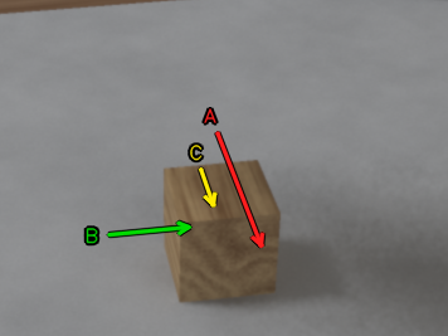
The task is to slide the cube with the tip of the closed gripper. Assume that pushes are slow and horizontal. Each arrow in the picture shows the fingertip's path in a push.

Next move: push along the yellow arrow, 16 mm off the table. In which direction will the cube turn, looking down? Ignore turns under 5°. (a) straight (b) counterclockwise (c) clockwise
a
